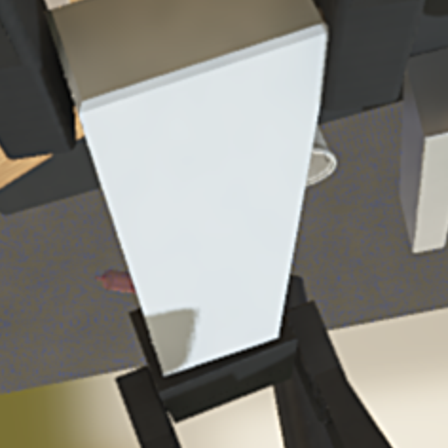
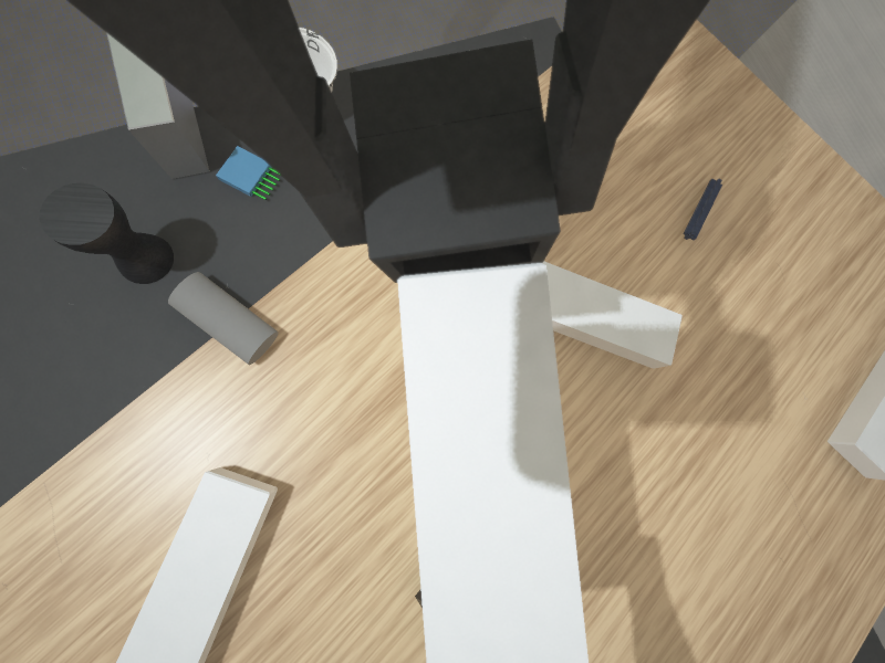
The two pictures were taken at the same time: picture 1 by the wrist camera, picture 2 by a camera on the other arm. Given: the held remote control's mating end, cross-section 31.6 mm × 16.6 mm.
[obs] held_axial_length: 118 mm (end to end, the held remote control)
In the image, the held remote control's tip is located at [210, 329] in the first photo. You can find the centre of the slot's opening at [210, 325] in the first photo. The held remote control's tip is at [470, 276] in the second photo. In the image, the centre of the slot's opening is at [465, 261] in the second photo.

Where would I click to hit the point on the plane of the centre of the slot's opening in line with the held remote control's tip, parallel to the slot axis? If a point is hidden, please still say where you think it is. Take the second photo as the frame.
[468, 259]
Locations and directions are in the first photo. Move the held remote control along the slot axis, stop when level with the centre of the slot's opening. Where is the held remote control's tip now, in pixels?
[211, 334]
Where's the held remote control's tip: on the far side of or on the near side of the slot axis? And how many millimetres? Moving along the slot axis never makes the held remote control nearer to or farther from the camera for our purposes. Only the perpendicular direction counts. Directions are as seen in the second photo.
2.4 mm to the near side
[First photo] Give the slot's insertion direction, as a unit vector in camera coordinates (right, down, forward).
[0.13, 0.37, 0.92]
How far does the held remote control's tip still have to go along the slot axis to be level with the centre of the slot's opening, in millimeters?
4.2 mm
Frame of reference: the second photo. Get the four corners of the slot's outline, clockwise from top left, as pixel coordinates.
[389, 262], [540, 241], [531, 261], [404, 278]
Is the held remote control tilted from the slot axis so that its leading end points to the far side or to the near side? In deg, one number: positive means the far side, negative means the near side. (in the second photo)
0
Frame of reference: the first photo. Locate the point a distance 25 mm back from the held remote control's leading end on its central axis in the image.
[207, 295]
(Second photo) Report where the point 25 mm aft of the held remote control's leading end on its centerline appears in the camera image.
[480, 384]
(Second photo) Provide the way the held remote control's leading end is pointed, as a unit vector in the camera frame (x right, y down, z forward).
[-0.08, -0.99, 0.09]
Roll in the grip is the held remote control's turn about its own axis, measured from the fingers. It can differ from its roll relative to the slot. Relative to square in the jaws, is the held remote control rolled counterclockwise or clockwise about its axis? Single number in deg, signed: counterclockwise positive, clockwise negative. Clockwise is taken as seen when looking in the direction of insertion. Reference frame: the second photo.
+13
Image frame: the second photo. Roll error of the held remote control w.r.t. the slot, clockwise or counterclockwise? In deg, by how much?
2 deg clockwise
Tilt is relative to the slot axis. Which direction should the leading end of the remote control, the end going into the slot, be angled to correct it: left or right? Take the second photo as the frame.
left
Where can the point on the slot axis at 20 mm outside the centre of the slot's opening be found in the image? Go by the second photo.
[476, 345]
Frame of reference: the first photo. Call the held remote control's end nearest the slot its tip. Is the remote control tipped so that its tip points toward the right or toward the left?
Its tip points toward the left.
